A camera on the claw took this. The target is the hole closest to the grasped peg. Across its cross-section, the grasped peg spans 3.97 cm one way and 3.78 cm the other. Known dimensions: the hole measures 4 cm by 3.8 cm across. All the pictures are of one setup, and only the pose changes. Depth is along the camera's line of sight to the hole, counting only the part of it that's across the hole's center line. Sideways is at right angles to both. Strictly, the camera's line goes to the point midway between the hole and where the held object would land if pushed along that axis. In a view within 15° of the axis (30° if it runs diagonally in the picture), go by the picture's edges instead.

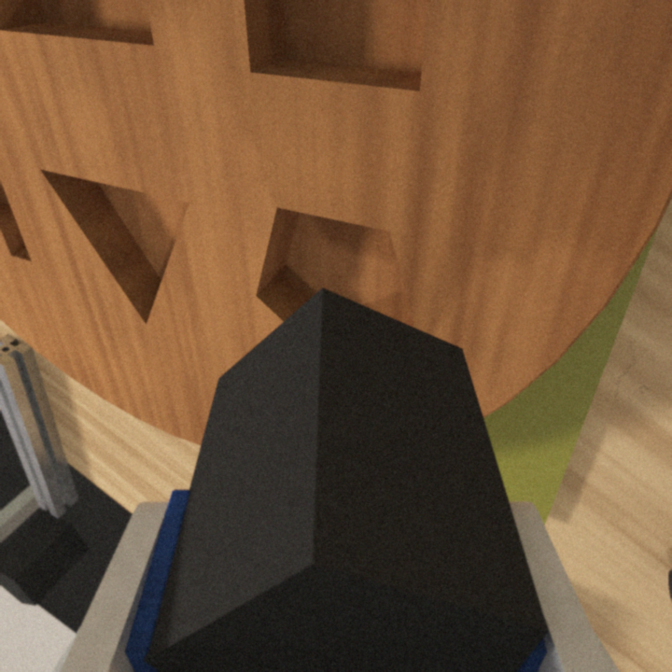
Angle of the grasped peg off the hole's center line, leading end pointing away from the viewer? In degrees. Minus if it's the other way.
15
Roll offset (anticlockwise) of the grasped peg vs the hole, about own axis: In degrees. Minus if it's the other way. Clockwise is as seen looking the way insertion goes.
-27
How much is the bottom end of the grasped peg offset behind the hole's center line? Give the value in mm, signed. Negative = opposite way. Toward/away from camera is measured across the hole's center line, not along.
-8.2
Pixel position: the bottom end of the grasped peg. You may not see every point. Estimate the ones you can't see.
(343, 393)
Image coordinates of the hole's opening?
(331, 292)
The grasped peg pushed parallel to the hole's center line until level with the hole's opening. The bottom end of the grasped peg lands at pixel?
(402, 310)

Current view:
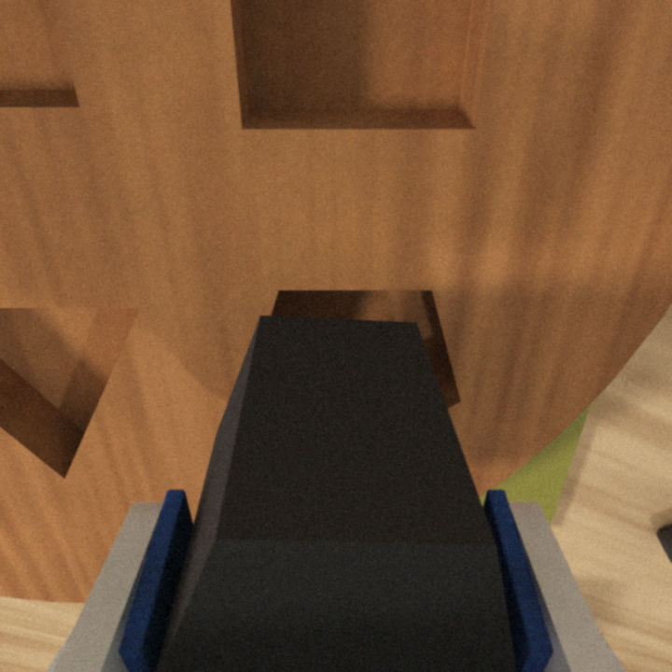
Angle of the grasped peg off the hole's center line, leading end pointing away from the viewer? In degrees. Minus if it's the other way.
5
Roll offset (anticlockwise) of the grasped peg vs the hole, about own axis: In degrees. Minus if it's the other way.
-4
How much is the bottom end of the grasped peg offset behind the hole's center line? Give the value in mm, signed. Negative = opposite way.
2.2
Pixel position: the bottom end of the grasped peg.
(332, 407)
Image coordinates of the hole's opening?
(353, 373)
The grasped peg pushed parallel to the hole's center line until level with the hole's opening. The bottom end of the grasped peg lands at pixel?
(332, 384)

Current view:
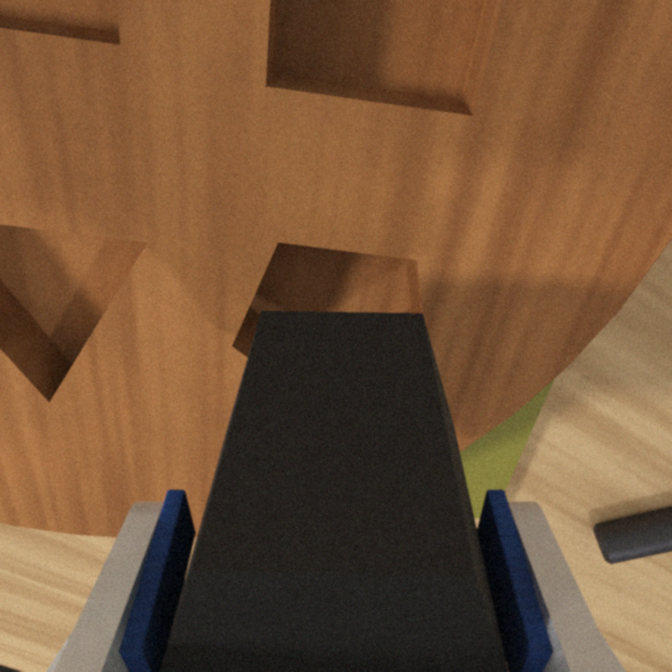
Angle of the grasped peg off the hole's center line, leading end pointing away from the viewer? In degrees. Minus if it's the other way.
0
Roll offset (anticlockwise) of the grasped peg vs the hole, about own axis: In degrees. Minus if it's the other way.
7
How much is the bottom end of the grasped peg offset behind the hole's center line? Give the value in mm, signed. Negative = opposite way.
2.0
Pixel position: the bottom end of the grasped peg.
(341, 397)
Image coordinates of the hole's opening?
(335, 331)
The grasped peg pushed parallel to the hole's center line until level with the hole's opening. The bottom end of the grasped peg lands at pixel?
(343, 340)

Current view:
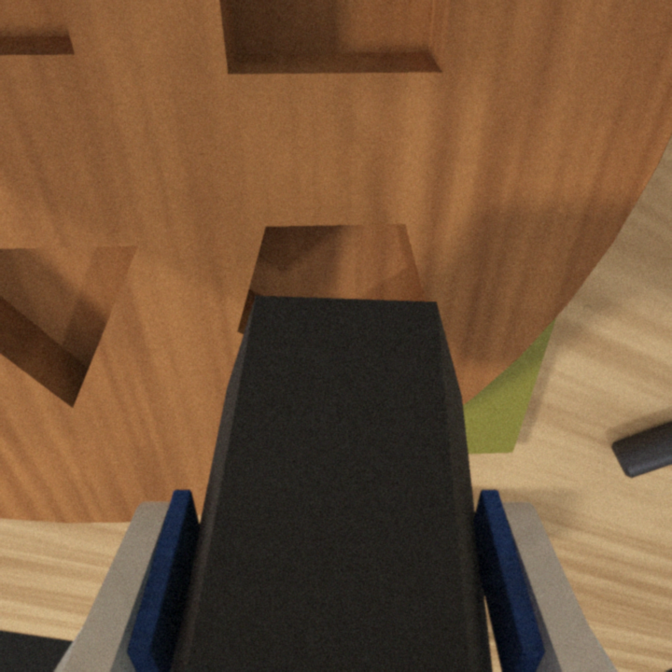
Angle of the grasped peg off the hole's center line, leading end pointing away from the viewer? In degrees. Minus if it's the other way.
-12
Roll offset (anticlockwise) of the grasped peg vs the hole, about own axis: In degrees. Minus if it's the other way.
0
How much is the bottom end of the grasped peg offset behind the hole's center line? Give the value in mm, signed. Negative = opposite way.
-3.5
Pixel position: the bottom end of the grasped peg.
(344, 369)
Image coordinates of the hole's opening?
(335, 303)
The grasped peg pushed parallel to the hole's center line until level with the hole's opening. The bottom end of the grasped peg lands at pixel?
(337, 288)

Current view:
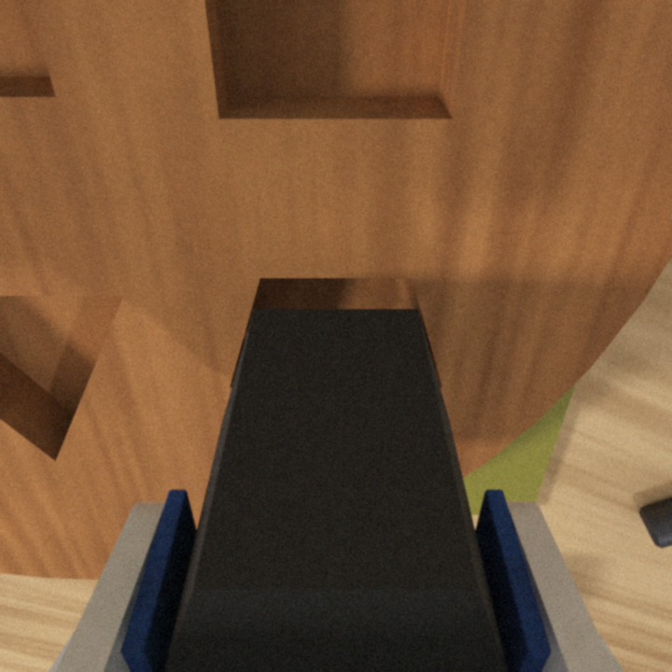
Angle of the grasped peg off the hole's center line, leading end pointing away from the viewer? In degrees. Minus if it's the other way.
0
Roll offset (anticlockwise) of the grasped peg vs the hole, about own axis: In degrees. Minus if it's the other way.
0
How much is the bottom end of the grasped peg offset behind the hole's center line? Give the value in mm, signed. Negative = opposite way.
0.0
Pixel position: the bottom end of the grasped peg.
(336, 393)
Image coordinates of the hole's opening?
(336, 360)
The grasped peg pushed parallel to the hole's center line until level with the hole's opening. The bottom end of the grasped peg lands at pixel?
(336, 360)

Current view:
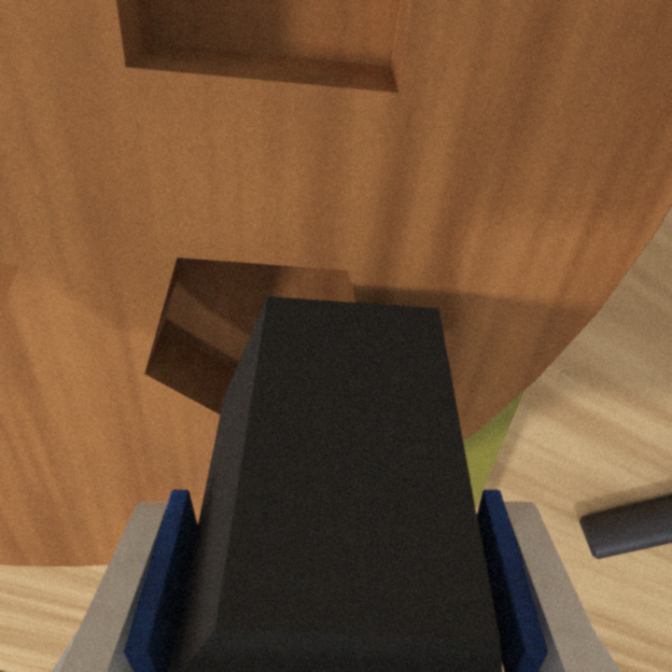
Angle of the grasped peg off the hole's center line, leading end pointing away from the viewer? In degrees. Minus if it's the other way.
-6
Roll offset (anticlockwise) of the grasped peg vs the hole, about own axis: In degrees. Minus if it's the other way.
0
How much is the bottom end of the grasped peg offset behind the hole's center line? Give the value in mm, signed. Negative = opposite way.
2.1
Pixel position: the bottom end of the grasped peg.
(343, 380)
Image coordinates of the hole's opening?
(262, 353)
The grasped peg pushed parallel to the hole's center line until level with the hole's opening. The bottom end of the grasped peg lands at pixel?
(343, 368)

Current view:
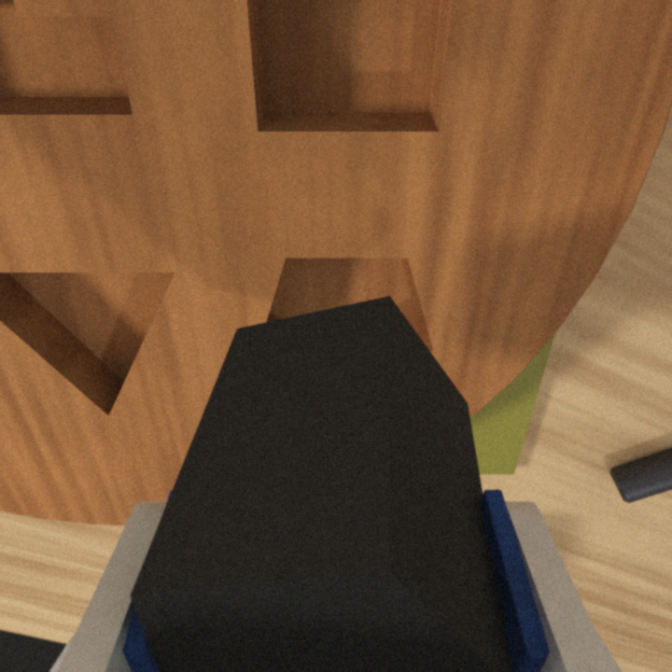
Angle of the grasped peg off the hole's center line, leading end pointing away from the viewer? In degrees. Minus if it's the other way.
1
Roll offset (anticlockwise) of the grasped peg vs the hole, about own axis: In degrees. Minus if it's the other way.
17
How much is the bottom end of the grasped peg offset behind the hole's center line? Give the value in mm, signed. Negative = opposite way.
-7.4
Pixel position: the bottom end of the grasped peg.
(342, 394)
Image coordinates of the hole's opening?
(345, 326)
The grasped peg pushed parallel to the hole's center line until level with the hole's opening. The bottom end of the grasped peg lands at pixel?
(341, 298)

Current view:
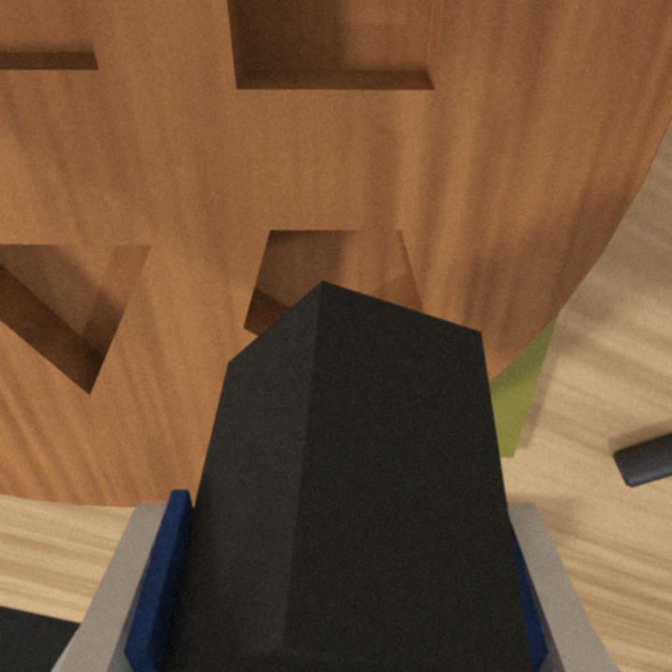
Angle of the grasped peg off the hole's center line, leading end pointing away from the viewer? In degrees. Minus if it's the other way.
-11
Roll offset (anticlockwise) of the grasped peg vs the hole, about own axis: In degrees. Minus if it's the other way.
-22
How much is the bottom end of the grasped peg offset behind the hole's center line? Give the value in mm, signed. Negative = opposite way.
-6.0
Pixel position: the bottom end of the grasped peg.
(357, 372)
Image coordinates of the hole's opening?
(335, 303)
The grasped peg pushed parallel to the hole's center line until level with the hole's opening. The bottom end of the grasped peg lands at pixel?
(354, 279)
